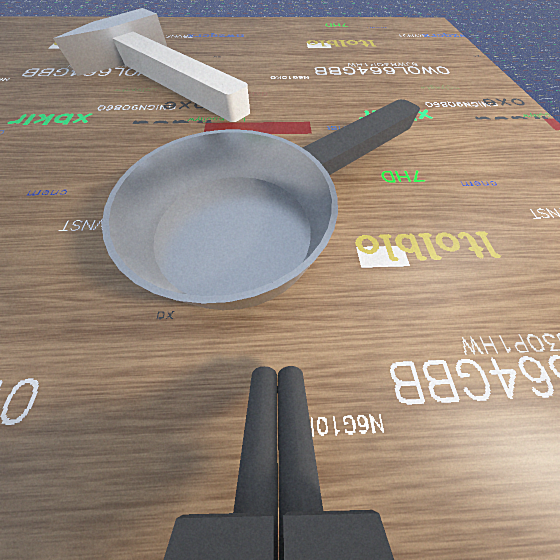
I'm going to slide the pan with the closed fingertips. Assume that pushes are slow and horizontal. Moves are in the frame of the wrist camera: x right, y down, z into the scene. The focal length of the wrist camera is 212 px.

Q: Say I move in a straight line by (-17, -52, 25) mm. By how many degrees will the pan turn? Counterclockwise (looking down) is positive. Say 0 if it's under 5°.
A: 0
